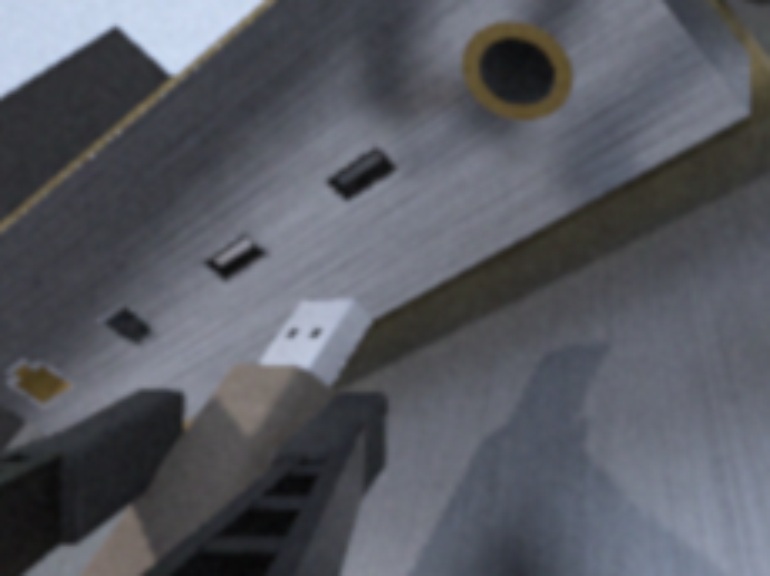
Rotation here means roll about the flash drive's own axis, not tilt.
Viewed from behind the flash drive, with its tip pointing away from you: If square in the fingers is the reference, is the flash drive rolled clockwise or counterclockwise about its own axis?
counterclockwise
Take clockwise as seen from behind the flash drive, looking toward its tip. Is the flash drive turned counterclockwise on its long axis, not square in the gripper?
yes
